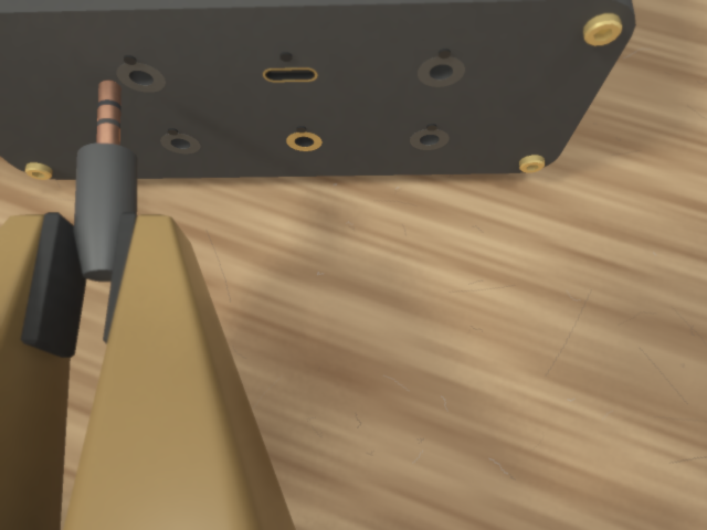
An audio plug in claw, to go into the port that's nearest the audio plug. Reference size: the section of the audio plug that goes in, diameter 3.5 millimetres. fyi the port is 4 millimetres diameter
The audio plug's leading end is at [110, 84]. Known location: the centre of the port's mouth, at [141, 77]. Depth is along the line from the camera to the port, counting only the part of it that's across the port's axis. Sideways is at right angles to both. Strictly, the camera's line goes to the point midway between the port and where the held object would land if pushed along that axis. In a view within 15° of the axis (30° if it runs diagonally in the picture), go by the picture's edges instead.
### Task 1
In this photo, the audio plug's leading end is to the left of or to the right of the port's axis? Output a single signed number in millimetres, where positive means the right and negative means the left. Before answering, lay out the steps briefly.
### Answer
Tip at [110, 84], port at [141, 77]
Gap along the axis ≈ 2.8 mm
Pushed straight in, it lands at [112, 71]
Its miss has a component of 29.9 px to the left
Scale that way ≈ 6.42 px/mm
Offset = 29.9 / 6.42 = 4.7 mm
Answer: -4.7
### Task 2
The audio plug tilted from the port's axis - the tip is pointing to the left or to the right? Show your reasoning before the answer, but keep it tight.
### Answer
Tip at [110, 84]
30 mm back along its center line: [105, 250]
If it were straight, that would be at [83, 251]
The difference has a component of 21.9 px to the right
At about 7.24 px/mm, that's 21.9 / 7.24 = 3.0 mm
Its back end leans asin(3.0 / 30) = 6° that way, so its tip points to the left
Answer: Left
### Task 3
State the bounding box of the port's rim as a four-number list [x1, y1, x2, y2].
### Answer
[128, 70, 153, 85]
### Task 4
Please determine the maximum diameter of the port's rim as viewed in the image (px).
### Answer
25
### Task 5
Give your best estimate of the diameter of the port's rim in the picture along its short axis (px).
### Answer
14
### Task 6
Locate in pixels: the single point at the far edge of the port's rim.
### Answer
[140, 84]
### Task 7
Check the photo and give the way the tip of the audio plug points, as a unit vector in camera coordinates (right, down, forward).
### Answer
[-0.11, -0.94, 0.31]
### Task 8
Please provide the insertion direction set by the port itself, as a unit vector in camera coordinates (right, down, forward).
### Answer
[0.00, -0.95, 0.32]
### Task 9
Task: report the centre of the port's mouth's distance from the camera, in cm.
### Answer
11.1 cm
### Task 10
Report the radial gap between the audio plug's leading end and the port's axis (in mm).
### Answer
4.7
